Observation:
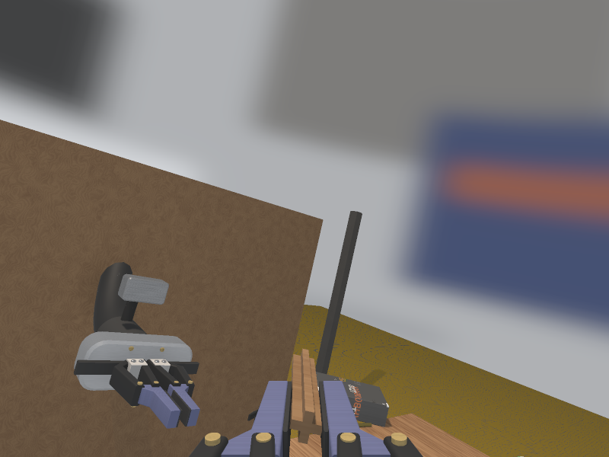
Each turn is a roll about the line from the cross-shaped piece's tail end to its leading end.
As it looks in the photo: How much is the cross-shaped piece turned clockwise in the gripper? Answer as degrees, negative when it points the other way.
13
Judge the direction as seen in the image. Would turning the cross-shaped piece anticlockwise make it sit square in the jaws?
Yes
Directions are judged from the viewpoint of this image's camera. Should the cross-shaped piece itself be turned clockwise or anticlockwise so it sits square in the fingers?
Anticlockwise
